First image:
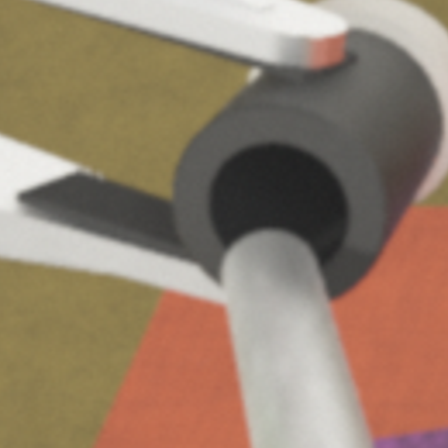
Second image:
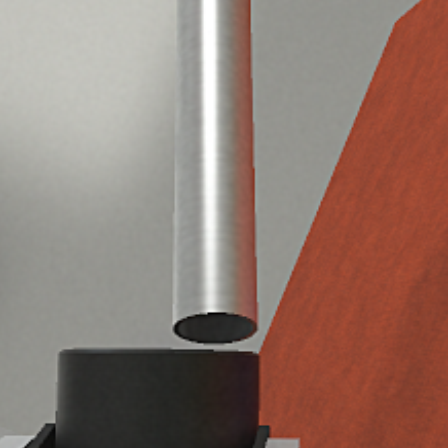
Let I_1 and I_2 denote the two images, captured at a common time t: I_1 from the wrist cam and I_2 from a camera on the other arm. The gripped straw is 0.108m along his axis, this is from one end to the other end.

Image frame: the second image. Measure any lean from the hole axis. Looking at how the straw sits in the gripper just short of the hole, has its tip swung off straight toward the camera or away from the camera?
Its tip has swung 19° toward the camera.
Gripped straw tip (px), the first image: (270, 274)
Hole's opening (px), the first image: (278, 210)
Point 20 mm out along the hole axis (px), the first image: (220, 285)
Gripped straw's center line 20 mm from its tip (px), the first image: (289, 354)
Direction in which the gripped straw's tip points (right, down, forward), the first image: [-0.30, -0.36, 0.89]
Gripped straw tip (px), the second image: (215, 328)
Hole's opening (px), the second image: (160, 351)
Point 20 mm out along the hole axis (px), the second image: (165, 163)
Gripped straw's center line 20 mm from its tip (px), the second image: (214, 163)
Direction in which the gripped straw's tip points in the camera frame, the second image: [0.04, 0.90, -0.43]
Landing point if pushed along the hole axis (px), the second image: (215, 352)
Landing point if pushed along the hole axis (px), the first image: (276, 265)
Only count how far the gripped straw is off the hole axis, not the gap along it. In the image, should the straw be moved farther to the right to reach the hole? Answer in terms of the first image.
Yes
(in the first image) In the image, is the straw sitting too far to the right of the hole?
No
